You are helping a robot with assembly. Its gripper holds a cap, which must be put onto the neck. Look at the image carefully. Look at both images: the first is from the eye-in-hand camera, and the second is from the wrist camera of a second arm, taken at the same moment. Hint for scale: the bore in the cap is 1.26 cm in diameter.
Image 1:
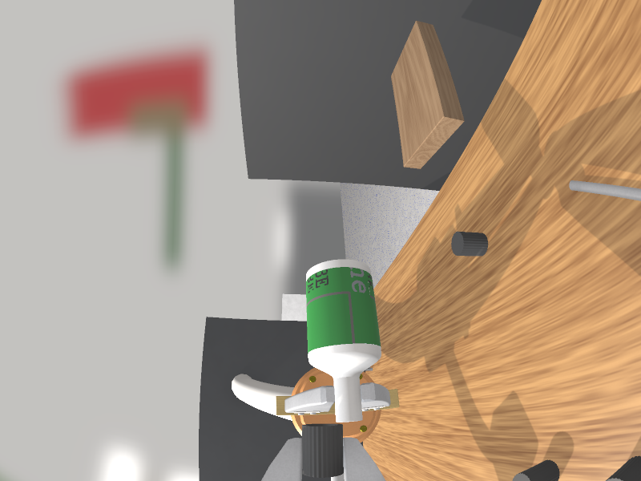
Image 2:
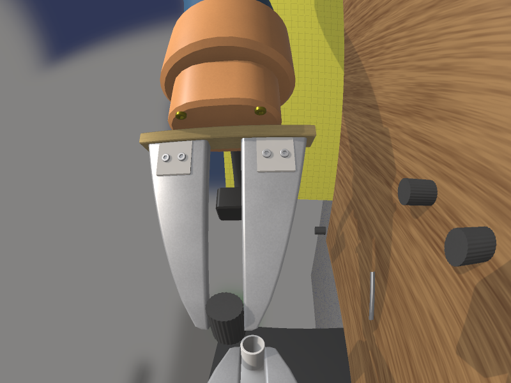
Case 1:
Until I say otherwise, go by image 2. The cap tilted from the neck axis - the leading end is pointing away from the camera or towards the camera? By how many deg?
away, 2°
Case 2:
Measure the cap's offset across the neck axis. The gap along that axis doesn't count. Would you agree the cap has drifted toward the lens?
No
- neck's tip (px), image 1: (349, 421)
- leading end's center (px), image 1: (322, 424)
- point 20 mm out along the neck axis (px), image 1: (352, 465)
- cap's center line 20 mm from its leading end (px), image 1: (322, 471)
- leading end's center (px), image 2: (229, 331)
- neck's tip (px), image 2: (252, 344)
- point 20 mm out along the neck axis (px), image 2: (252, 320)
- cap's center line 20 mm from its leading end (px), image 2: (224, 307)
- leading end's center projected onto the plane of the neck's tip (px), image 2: (229, 331)
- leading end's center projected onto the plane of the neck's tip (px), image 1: (322, 423)
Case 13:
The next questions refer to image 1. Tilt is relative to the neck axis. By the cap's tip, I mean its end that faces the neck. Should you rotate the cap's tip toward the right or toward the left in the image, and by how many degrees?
Toward the left, 2°
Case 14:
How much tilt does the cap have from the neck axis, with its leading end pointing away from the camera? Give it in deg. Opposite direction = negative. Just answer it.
-2
